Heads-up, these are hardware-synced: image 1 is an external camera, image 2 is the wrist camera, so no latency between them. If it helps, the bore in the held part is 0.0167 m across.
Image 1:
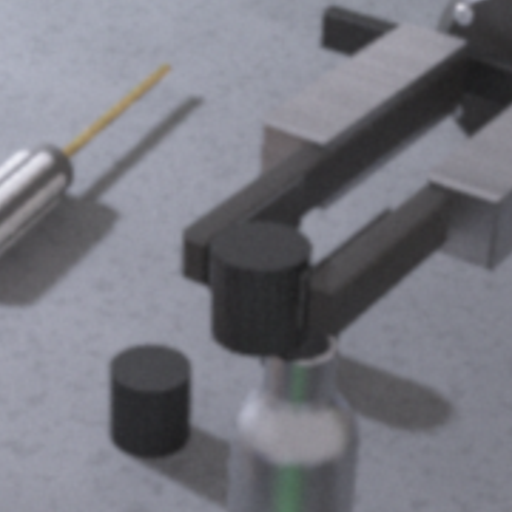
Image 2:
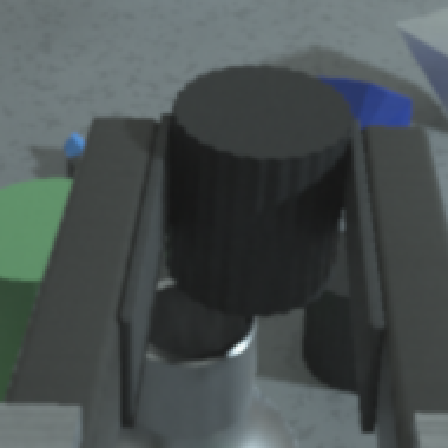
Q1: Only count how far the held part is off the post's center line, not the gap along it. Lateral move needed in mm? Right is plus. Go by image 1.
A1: 8.9 mm
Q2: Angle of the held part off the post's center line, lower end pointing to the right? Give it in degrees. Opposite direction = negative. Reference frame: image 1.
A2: 1
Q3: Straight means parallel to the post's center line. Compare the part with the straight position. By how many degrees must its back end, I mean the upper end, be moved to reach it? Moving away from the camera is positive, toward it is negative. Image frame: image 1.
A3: -2°
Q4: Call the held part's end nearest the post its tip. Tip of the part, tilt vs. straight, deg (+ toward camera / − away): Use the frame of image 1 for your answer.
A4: 2°
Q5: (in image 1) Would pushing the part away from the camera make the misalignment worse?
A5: No
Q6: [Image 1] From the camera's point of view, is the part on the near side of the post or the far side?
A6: The near side.
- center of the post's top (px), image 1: (301, 342)
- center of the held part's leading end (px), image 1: (259, 331)
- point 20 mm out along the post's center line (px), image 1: (307, 262)
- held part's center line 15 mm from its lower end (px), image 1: (261, 269)
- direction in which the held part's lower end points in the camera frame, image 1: [-0.01, 0.85, 0.52]
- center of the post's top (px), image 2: (191, 316)
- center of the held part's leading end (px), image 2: (250, 258)
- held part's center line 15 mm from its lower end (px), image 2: (259, 151)
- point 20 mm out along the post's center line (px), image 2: (193, 167)
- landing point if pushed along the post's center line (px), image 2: (249, 282)
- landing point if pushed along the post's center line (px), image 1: (258, 345)
